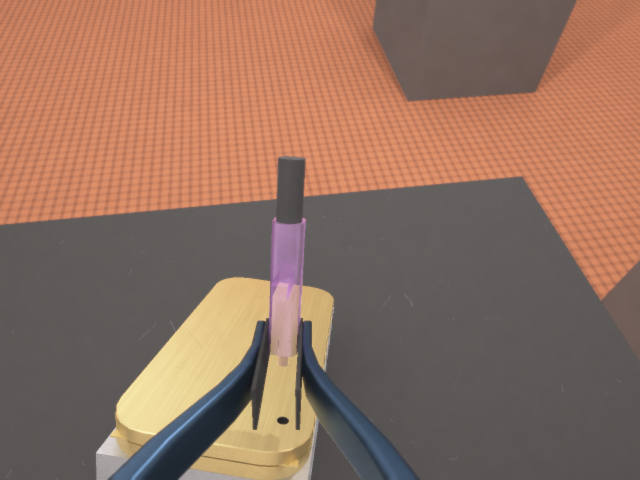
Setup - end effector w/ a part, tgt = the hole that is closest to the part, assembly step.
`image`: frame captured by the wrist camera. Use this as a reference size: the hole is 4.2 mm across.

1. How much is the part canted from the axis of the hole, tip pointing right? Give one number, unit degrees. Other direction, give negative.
3
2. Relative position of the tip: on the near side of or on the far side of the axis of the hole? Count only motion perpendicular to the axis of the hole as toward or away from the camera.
near side
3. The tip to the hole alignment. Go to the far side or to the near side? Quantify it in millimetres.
1.3 mm to the far side
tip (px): [282, 363]
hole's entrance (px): [282, 420]
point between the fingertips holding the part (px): [285, 334]
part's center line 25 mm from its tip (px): [285, 298]
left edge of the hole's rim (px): [277, 420]
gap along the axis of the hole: 24.4 mm
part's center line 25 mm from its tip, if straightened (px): [289, 298]
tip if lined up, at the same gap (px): [288, 362]
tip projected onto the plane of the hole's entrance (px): [277, 422]
